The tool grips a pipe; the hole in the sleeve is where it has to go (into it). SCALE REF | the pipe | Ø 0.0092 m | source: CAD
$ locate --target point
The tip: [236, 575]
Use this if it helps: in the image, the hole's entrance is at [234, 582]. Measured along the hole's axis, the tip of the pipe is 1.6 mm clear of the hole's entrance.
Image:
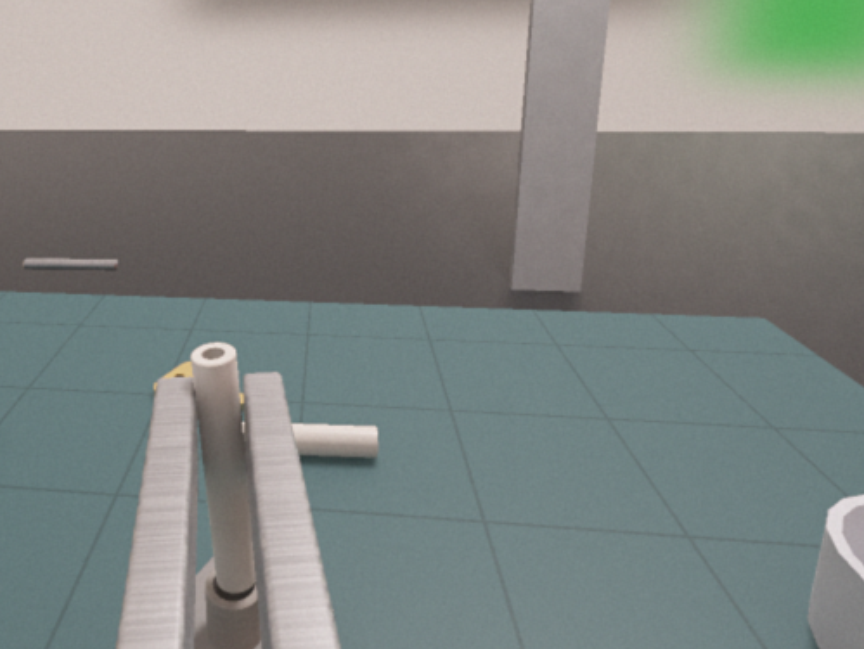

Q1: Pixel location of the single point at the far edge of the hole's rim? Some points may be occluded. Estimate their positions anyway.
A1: [233, 564]
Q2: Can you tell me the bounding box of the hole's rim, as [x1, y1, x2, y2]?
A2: [212, 564, 255, 601]
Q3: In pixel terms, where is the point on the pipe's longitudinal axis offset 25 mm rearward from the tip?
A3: [226, 477]
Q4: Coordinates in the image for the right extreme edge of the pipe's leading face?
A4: [257, 572]
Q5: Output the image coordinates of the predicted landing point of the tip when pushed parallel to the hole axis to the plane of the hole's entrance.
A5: [236, 581]
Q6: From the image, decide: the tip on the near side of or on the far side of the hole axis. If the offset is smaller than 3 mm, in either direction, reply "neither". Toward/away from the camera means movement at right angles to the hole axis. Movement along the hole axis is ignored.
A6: neither
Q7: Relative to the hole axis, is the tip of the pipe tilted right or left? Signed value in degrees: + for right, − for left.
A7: 4
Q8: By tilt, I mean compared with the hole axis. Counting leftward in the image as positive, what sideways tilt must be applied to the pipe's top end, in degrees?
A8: -4°
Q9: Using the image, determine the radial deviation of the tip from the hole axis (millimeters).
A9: 0.7 mm
